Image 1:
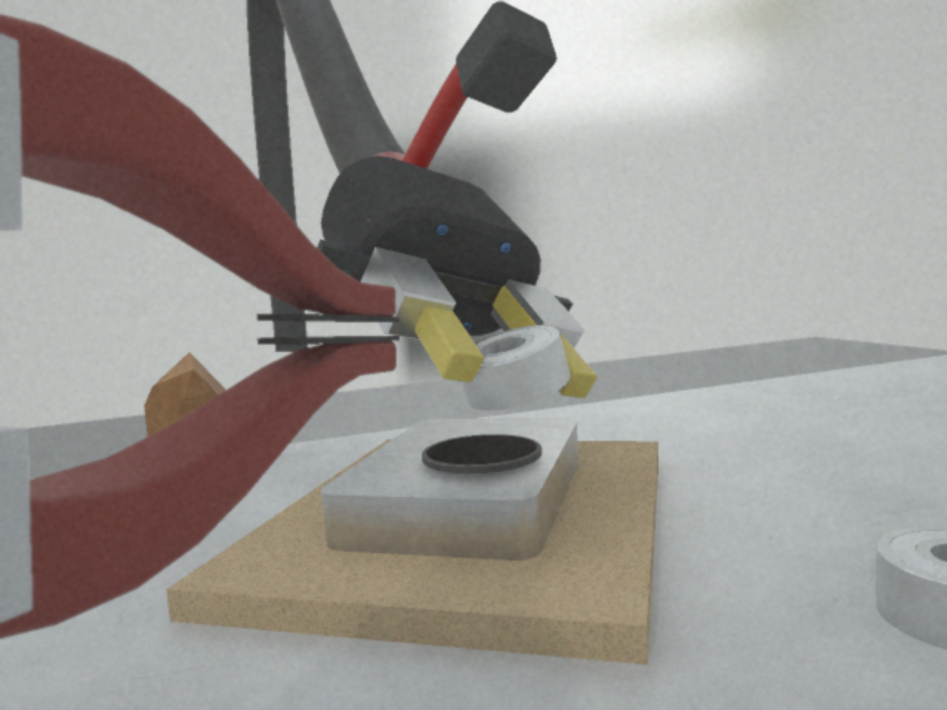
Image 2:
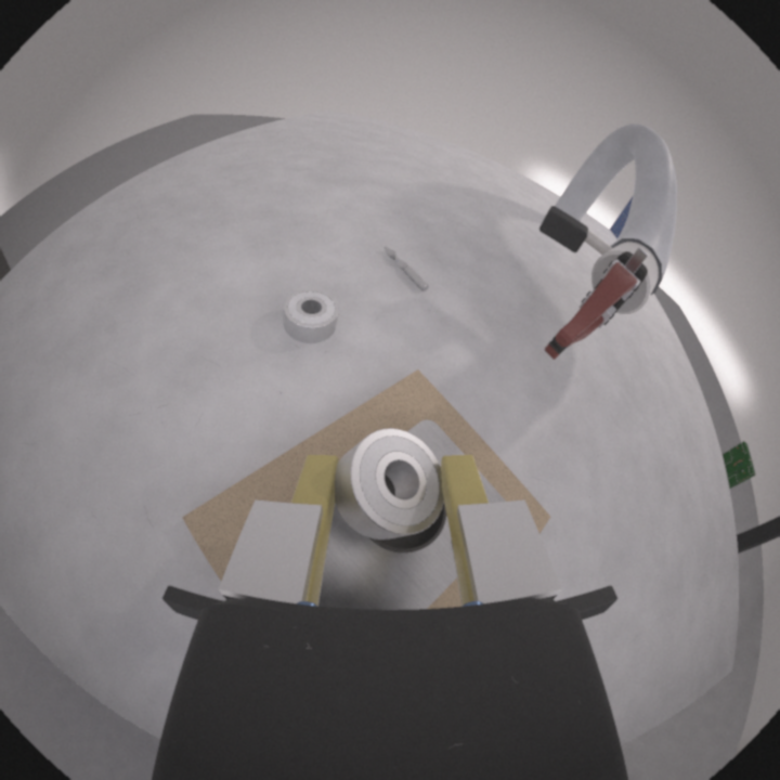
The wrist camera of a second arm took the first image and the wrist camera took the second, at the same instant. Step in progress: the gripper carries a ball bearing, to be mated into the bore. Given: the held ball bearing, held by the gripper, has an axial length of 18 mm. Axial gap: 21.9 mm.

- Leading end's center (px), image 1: (518, 386)
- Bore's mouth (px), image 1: (481, 448)
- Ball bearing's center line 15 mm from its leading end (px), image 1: (508, 351)
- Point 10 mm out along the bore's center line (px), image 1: (479, 423)
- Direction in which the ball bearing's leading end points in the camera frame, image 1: [0.28, 0.92, 0.28]
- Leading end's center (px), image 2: (379, 490)
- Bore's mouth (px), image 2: (404, 506)
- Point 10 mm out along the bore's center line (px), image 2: (411, 502)
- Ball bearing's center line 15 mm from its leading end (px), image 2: (398, 481)
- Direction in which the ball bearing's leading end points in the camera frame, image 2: [-0.51, 0.48, 0.71]
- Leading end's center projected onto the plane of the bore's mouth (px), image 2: (368, 500)
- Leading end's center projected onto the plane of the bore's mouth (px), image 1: (521, 440)
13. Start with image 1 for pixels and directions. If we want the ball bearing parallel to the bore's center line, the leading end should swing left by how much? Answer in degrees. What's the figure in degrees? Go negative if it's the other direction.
12.4
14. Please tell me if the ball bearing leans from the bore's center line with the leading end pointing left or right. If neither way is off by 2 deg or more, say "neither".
Right
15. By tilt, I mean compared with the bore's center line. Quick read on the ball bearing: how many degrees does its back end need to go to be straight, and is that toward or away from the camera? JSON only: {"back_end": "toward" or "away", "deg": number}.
{"back_end": "away", "deg": 9.7}
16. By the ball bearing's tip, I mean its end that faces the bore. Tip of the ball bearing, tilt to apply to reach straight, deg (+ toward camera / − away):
9.7°
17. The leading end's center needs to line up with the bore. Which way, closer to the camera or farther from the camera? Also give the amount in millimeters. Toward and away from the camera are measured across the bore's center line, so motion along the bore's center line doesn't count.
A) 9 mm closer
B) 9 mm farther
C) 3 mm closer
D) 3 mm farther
A
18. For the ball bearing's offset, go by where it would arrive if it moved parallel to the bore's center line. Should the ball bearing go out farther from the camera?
No
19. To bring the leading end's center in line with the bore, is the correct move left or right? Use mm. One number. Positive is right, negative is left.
-16
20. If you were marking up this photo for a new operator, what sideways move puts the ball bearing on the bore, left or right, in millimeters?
Left, 16 mm
